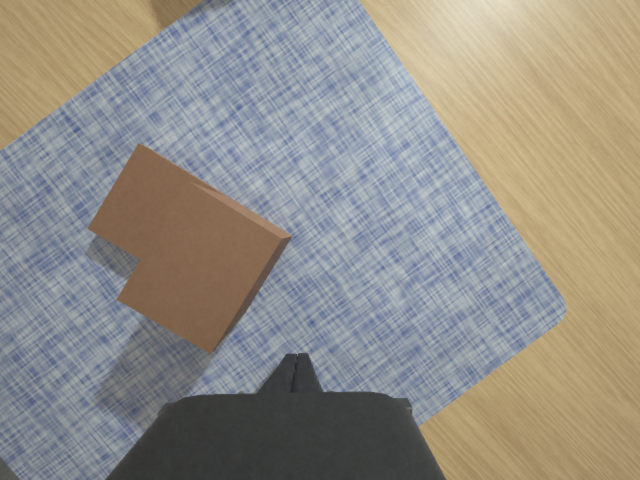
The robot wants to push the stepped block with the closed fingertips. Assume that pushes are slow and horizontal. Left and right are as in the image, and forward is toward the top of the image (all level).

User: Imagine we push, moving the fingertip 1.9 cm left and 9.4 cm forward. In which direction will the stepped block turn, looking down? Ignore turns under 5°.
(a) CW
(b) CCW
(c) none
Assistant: b
